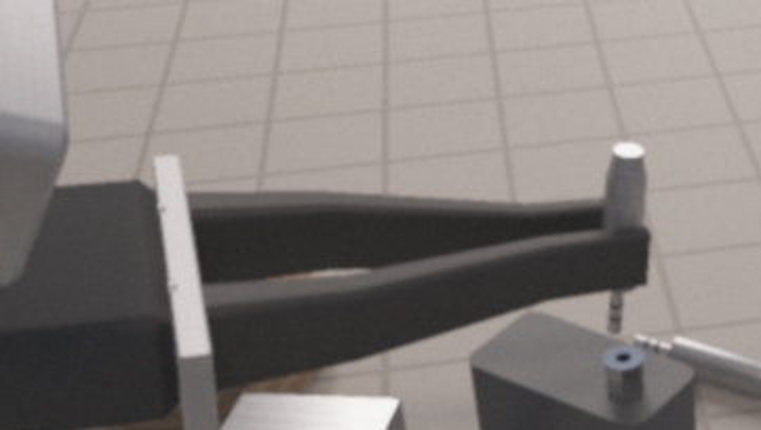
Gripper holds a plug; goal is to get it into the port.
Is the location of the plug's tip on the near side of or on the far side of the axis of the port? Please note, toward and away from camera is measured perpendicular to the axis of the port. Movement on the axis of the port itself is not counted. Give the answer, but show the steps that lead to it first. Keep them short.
Tip at (614, 332), port at (623, 357)
Gap along the axis ≈ 9.4 mm
Pushed straight in, it lands at (616, 363)
Its miss has a component of 5.2 px to the near side
Scale that way ≈ 2.35 px/mm
Offset = 5.2 / 2.35 = 2.2 mm
Final answer: Near side
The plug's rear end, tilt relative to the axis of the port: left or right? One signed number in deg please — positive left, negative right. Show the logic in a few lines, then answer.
Tip at (614, 332)
30 mm back along its center line: (622, 224)
If it were straight, that would be at (605, 227)
The difference has a component of 17.6 px right
At about 4.27 px/mm, that's 17.6 / 4.27 = 4.1 mm
Its rear end leans asin(4.1 / 30) = 8° that way, so its tip points left
Final answer: -8
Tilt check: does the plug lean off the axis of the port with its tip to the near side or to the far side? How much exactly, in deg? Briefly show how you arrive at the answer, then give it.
If it were straight, the plug would be seen about 55° from end-on
It's seen about 58° from end-on
Its rear end leans 58 - 55 = 3° to the far side, so its tip points to the near side
Final answer: 3° to the near side
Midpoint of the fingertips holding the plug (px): (636, 240)
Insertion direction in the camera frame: [0.01, 0.85, 0.52]
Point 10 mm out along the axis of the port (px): (620, 324)
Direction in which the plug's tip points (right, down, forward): [-0.12, 0.88, 0.46]
